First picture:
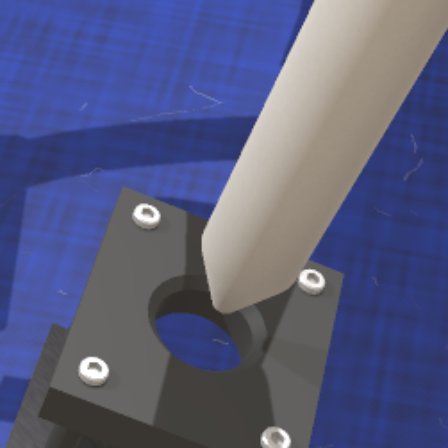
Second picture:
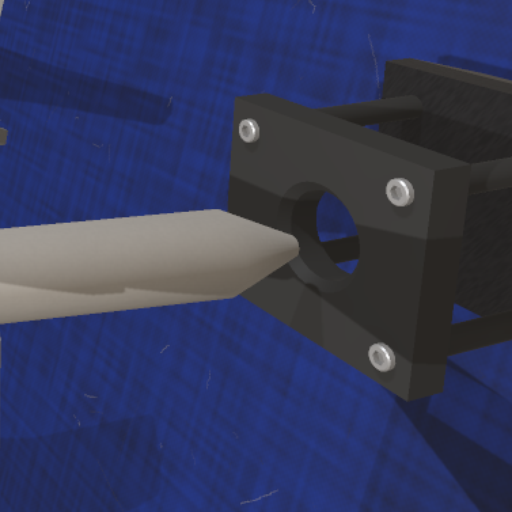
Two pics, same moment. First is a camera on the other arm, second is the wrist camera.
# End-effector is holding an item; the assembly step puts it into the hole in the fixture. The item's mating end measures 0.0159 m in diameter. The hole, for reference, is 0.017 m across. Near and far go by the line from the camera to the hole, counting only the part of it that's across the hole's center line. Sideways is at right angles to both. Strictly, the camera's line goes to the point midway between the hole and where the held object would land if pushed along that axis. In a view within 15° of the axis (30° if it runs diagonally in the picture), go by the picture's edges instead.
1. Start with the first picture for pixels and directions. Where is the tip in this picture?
[224, 303]
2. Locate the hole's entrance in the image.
[207, 322]
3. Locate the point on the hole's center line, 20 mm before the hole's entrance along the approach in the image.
[249, 241]
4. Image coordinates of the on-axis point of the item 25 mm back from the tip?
[273, 211]
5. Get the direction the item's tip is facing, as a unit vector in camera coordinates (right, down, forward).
[-0.25, 0.47, 0.85]
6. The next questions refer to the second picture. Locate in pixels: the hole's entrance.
[316, 236]
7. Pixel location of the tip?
[292, 246]
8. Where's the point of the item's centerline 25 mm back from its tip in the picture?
[167, 258]
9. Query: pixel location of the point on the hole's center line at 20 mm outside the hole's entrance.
[227, 253]
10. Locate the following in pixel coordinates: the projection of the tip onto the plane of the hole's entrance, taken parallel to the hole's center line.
[316, 241]
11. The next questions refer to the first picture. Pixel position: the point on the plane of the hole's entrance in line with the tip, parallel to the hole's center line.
[213, 324]
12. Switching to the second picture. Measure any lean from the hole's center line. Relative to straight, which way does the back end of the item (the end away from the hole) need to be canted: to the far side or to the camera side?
Camera side
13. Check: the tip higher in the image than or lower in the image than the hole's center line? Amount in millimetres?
0.8 mm lower
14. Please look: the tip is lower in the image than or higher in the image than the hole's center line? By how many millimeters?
0.8 mm lower
